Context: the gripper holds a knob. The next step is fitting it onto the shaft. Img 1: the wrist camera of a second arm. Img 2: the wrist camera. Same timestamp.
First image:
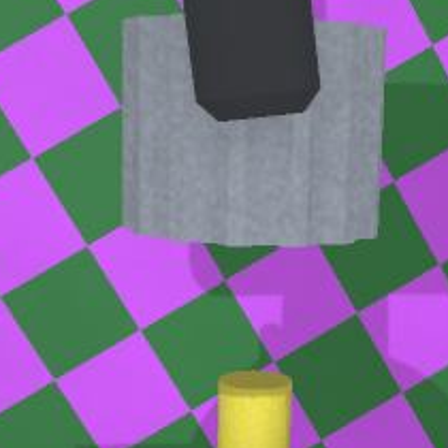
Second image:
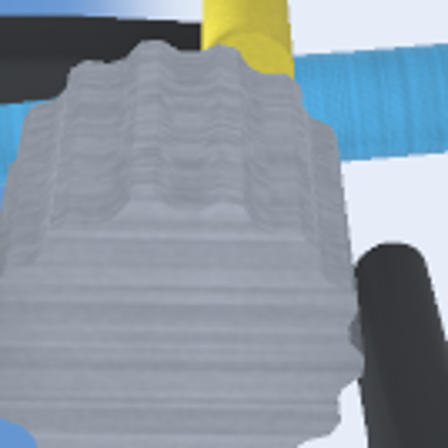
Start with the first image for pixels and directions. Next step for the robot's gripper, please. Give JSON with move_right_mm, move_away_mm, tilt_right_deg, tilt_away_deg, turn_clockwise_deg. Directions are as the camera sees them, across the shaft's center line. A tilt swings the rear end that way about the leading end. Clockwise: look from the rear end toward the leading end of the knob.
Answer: {"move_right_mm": 0.8, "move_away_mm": 6.4, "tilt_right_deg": 0, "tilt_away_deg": 0, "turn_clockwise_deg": 0}
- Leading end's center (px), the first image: x=252, y=229
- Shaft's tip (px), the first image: x=255, y=379
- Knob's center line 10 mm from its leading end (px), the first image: x=254, y=136
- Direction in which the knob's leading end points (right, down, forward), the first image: [-0.03, 0.98, 0.19]
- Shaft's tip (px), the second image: x=248, y=73
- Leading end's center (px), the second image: x=176, y=184
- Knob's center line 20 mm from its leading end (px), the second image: x=173, y=342
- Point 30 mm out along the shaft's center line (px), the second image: x=257, y=273
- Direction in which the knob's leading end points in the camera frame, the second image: [-0.03, -0.49, 0.87]
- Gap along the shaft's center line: 19 mm
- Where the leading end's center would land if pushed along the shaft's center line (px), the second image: x=179, y=68
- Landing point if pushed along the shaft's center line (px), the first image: x=248, y=394
